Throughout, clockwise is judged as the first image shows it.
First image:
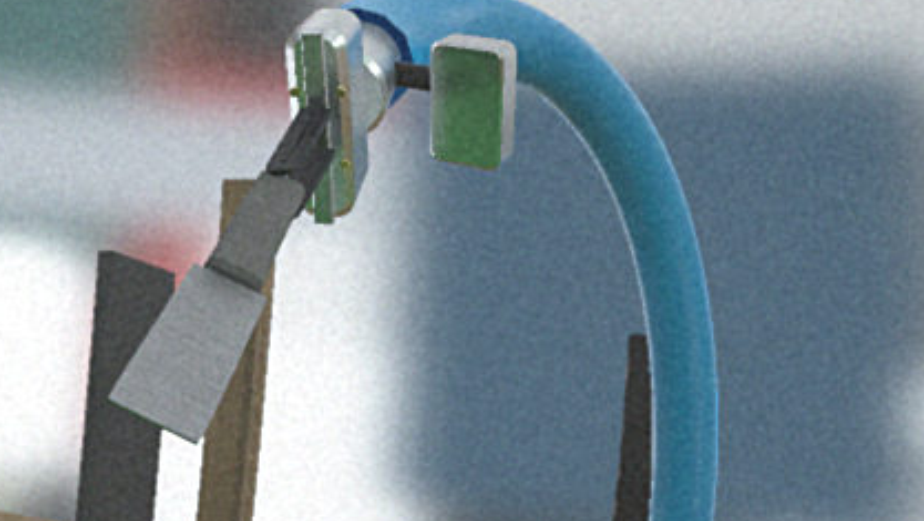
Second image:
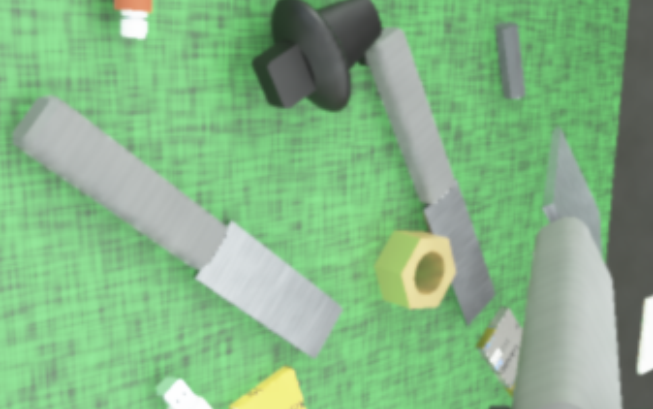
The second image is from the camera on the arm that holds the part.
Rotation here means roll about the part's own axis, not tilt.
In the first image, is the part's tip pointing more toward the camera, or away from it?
Toward

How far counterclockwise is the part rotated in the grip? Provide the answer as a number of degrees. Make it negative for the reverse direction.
-26.2

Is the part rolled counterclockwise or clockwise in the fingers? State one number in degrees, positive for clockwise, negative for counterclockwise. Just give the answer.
26.2
